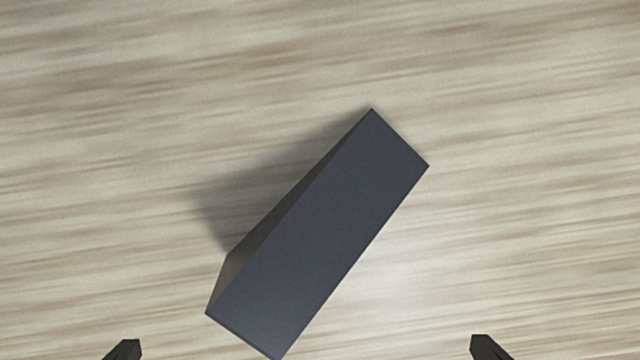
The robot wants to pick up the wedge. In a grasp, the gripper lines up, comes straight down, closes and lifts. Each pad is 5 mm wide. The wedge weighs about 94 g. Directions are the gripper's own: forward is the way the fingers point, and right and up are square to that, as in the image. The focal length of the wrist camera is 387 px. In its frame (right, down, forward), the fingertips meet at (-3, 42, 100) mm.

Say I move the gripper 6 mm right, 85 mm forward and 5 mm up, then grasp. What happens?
It slips out of the fingers as they lift.

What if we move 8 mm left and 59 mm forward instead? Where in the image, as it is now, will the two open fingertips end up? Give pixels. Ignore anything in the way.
(180, 236) and (392, 235)
